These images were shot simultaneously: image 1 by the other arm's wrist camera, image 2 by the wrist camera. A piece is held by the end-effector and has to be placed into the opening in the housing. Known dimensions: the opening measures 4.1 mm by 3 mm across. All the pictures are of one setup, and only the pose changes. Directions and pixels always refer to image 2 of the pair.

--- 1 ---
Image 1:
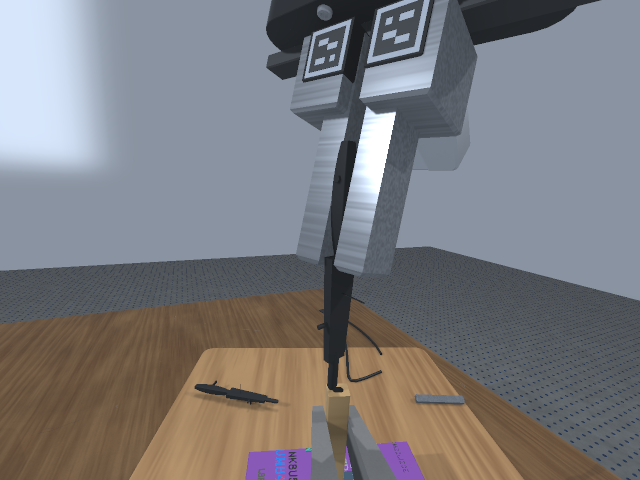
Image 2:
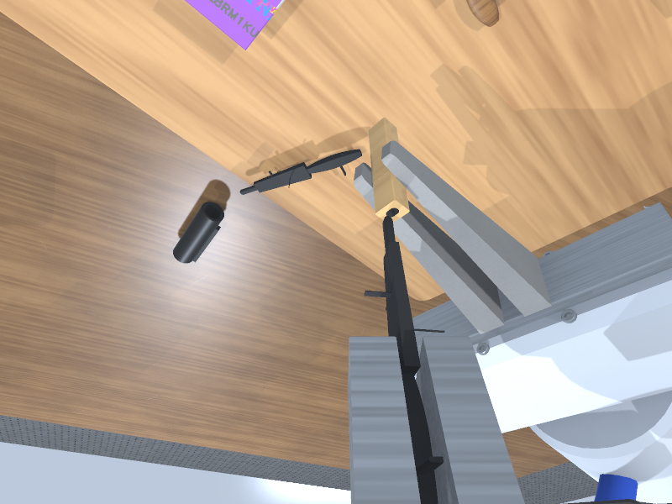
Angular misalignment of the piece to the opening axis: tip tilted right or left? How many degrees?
0°
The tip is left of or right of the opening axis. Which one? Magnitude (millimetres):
left, 1.7 mm
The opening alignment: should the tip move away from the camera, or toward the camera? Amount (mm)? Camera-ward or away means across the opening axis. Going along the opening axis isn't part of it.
toward, 1.4 mm
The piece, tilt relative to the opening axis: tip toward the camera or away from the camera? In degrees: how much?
toward, 1°
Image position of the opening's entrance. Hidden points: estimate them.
[392, 212]
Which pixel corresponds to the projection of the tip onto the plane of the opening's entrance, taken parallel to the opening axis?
[386, 216]

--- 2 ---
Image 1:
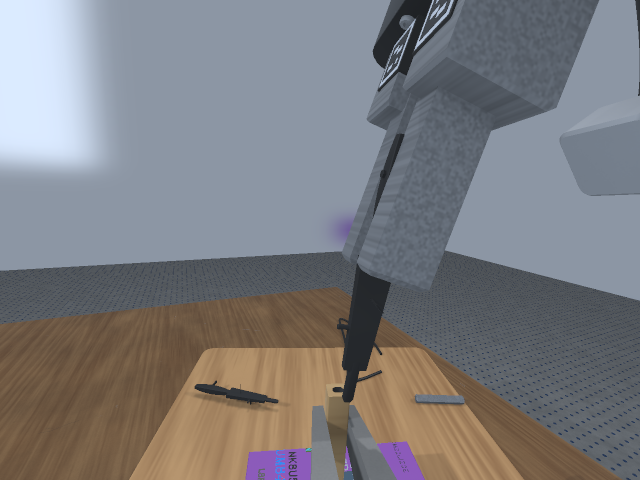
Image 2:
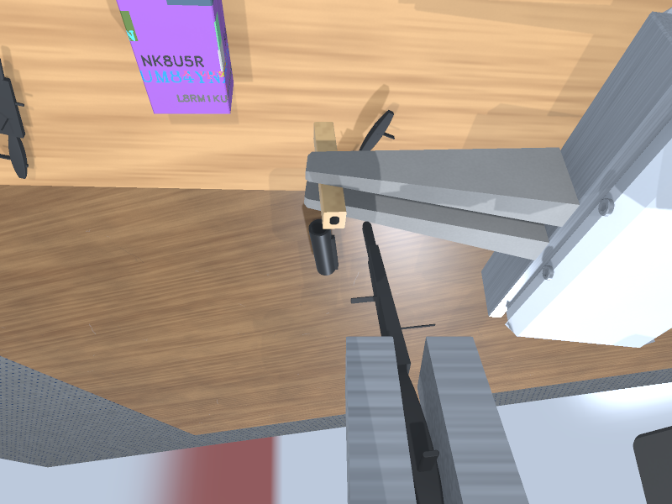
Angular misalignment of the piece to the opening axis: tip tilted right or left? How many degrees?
left, 2°
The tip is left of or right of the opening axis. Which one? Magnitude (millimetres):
right, 9.3 mm
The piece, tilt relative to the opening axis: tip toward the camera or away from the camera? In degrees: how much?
away, 7°
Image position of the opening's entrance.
[334, 220]
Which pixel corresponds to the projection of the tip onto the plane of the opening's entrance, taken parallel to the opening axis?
[364, 216]

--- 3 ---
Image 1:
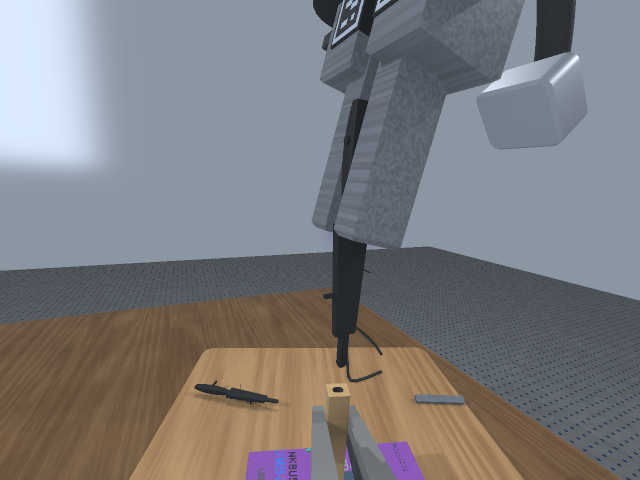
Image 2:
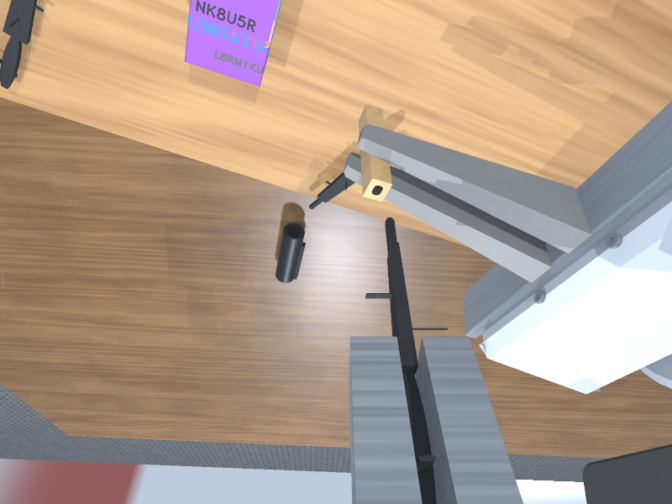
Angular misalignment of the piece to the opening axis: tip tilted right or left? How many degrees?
0°
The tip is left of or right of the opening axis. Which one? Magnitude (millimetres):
right, 2.8 mm
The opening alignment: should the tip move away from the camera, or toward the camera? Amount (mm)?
toward, 1.6 mm
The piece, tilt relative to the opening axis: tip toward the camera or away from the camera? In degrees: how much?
0°
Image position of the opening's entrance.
[377, 190]
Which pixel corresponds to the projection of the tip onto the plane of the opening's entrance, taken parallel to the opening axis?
[386, 193]

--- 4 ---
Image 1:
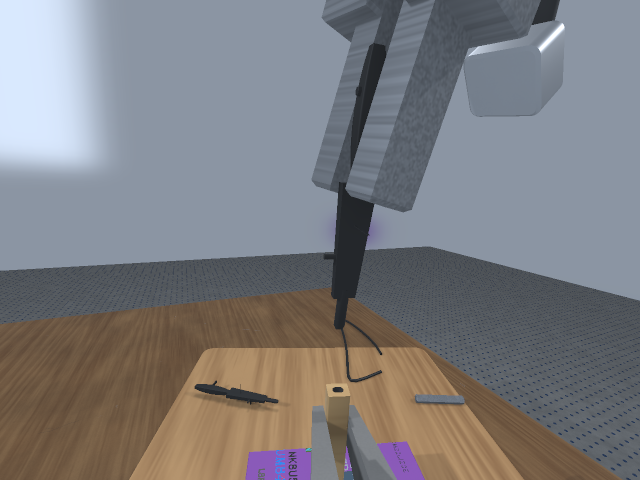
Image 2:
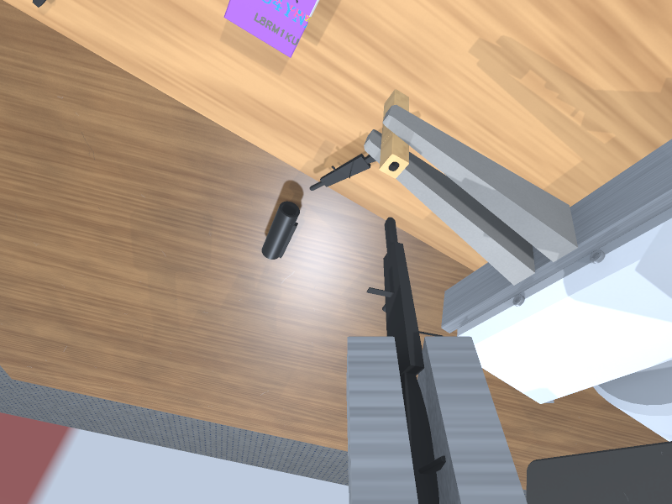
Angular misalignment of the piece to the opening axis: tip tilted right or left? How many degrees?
left, 6°
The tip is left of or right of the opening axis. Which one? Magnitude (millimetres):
left, 0.7 mm
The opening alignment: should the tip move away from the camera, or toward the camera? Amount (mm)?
toward, 1.0 mm
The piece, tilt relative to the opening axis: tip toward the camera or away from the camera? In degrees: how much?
toward, 1°
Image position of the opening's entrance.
[393, 166]
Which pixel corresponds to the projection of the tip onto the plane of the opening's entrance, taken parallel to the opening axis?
[391, 169]

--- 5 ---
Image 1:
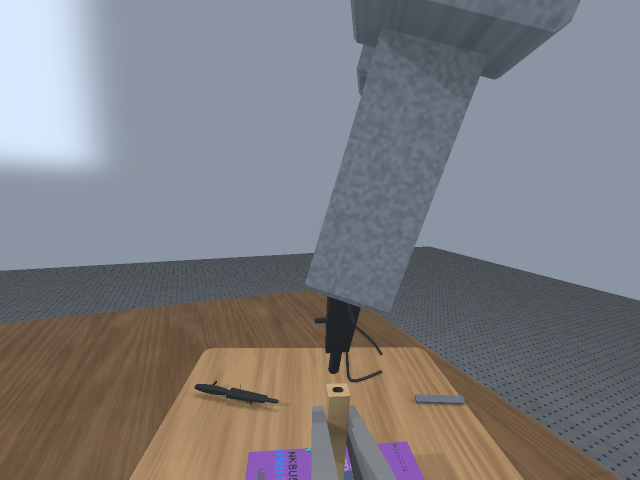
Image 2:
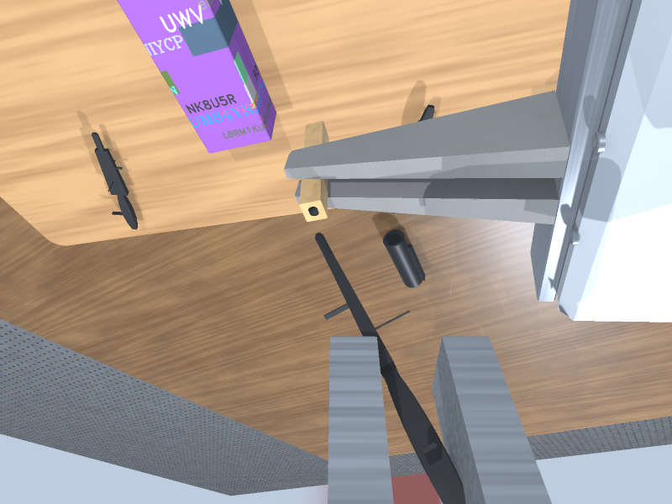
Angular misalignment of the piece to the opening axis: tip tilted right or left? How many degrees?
left, 21°
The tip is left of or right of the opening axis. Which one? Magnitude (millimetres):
right, 1.8 mm
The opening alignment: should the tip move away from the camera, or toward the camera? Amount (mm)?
toward, 1.9 mm
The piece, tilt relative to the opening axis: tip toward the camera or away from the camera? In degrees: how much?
away, 6°
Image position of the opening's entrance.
[313, 211]
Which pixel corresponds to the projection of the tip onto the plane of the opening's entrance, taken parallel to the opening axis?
[319, 216]
